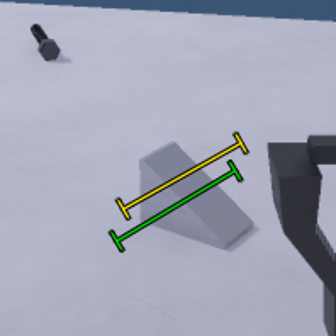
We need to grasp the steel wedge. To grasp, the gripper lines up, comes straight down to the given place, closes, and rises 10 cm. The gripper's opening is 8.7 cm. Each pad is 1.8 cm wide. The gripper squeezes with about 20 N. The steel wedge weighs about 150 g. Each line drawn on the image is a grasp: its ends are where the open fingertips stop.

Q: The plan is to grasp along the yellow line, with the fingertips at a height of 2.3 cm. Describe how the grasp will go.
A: It's held firmly, and lifts cleanly.
